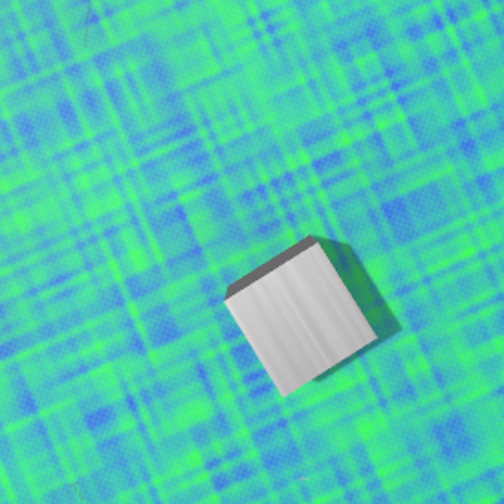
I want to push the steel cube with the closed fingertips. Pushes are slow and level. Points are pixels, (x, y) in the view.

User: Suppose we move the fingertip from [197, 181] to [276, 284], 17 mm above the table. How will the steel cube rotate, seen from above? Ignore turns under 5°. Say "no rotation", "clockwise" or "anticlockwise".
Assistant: no rotation
